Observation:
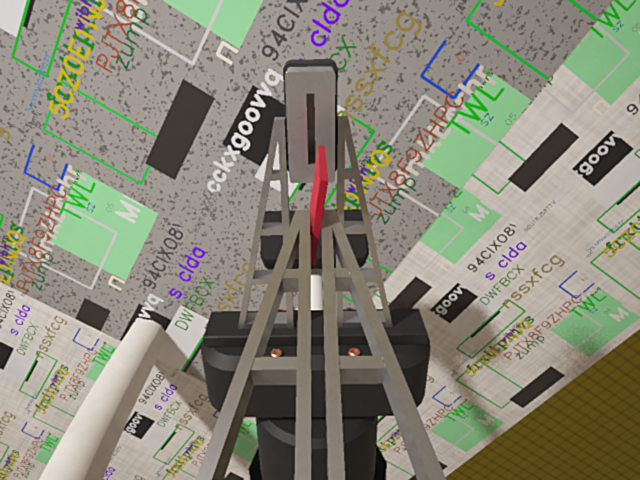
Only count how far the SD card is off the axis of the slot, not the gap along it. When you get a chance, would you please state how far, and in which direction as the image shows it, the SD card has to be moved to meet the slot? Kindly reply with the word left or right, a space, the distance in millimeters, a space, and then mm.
left 1.5 mm

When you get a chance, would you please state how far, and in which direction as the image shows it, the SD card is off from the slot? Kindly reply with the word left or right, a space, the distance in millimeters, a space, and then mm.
right 1.5 mm

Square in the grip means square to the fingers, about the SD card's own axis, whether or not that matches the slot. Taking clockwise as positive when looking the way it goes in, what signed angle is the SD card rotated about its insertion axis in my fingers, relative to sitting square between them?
9°

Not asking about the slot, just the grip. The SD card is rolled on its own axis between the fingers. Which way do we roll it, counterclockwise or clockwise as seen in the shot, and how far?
Counterclockwise, 9°

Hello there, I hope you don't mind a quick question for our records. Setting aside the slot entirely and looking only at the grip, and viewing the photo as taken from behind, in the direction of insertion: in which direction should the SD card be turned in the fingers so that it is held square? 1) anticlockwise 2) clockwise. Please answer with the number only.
1

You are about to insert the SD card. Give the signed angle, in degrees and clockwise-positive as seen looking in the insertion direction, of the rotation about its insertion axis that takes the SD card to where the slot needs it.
-9°

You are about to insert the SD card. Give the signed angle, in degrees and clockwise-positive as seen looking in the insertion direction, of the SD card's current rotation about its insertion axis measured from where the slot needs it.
+9°

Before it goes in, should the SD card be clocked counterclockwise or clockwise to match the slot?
counterclockwise

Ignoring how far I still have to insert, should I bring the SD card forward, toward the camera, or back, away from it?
I should bring it forward.

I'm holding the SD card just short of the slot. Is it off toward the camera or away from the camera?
It's off away from the camera.

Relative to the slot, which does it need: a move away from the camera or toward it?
toward
